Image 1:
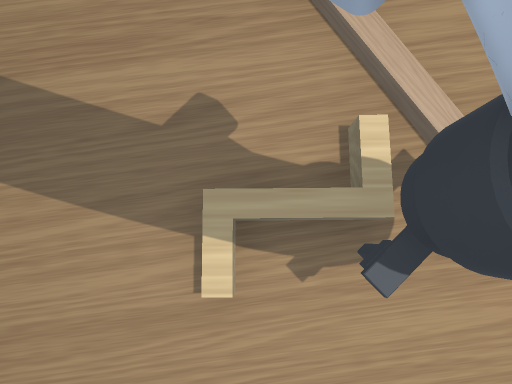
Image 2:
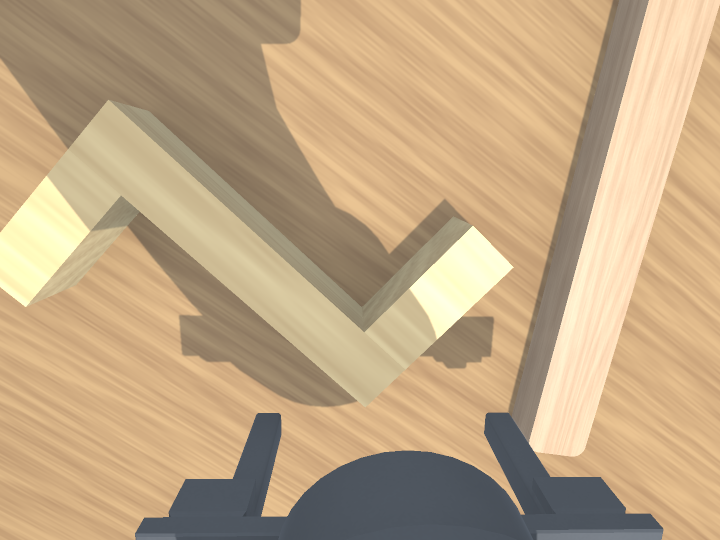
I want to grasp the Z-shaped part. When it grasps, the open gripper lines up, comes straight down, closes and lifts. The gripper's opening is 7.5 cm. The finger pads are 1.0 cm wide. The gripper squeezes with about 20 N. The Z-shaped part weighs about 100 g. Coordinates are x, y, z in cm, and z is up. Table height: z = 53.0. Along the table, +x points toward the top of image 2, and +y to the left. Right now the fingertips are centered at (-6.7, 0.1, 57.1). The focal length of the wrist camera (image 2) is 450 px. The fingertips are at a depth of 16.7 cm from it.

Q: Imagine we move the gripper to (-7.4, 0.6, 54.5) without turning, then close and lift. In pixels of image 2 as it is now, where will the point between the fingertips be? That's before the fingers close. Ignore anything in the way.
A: (367, 403)

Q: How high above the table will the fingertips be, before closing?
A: 1.5 cm

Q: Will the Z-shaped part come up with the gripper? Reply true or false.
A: false
